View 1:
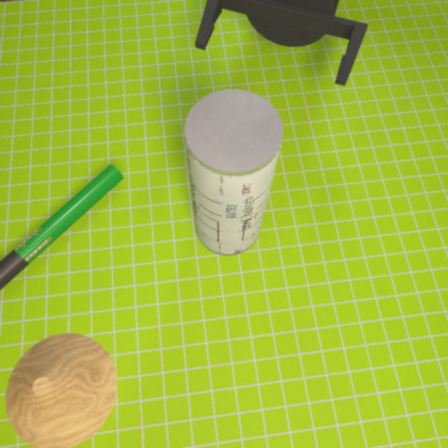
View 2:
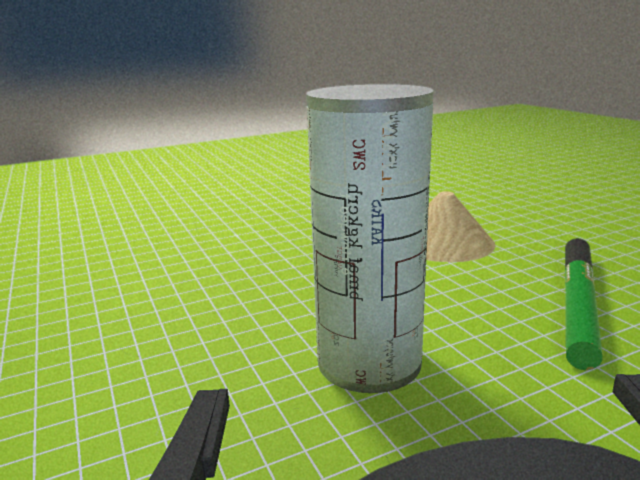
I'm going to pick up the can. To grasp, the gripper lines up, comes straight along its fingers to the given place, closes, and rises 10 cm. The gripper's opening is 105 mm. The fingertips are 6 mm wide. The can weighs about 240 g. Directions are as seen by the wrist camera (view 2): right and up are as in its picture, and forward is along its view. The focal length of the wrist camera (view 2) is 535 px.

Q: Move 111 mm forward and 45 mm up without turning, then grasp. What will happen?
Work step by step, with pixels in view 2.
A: Open fingertips: (269, 236) and (487, 228)
Their height above the table: 67 mm
Way in: clear.
The fingers overlap it by 35 mm from their tips.
Width at the pads: 52 mm
Once gripped, the pads press on it head-on.
Weight: about 240 g
Center of mass: (369, 239)
The pads can hold that.
Answer: It's held firmly, and lifts cleanly.
